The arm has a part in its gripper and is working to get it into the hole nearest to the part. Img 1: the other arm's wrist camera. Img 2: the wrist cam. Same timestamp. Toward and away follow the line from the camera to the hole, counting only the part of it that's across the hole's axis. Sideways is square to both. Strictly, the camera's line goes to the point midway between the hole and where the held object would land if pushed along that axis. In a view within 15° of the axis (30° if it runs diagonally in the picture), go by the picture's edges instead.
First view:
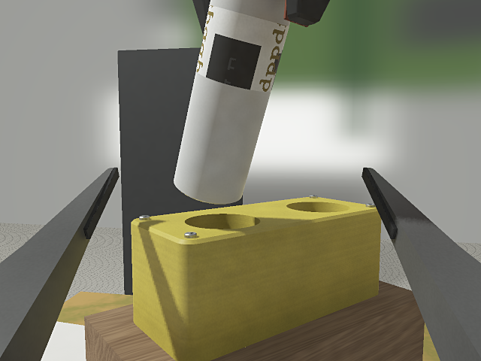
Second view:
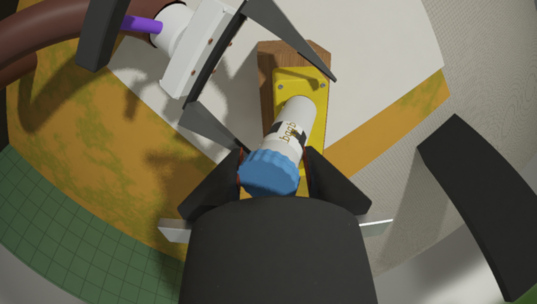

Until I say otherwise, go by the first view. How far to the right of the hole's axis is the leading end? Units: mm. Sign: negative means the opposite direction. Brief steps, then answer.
Leading end at [207, 189], hole at [222, 220]
Gap along the axis ≈ 13.7 mm
Pushed straight in, it lands at [208, 223]
Its miss has a component of 14.6 px to the left
Scale that way ≈ 2.46 px/mm
Offset = 14.6 / 2.46 = 5.9 mm
Answer: -5.9
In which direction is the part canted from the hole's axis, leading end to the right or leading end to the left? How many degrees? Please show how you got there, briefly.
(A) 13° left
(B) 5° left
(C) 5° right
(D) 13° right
Leading end at [207, 189]
50 mm back along its center line: [238, 63]
If it were straight, that would be at [207, 60]
The difference has a component of 30.4 px to the right
At about 2.71 px/mm, that's 30.4 / 2.71 = 11.2 mm
Its tail end leans asin(11.2 / 50) = 13° that way, so its leading end points to the left
Answer: A
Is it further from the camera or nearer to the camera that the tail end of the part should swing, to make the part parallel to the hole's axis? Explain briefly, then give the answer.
If it were straight, the part would be seen about 83° from end-on
It's seen about 66° from end-on
Its tail end leans 83 - 66 = 17° nearer to the camera, so its leading end points further from the camera
Answer: Further
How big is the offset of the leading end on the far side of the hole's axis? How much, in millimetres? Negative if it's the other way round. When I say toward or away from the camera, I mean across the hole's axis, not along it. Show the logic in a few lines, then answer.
The first view: leading end at [207, 189], hole at [222, 220]
The second view: leading end at [300, 109], hole at [298, 110]
Let g be the gap along the axis, d the offset away from the first view's camera, and s the offset to the right in the first view
s ≈ -6.0 mm
In the first view it looks 12.6 mm out along the axis: 0.98 g + 0.2 d = 12.6
In the second view it looks 2.0 mm across the axis (right is positive): 0.62 d - 0.78 s = 2.0
Solving: g = 13.7 mm, d = -4.3 mm
Answer: -4.3
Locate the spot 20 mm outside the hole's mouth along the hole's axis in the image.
[222, 172]
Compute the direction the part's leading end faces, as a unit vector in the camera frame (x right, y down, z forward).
[-0.24, 0.90, 0.37]
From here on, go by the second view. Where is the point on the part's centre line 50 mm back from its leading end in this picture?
[285, 143]
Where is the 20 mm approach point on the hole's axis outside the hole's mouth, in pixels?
[302, 120]
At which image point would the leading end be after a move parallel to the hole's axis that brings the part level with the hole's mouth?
[298, 103]
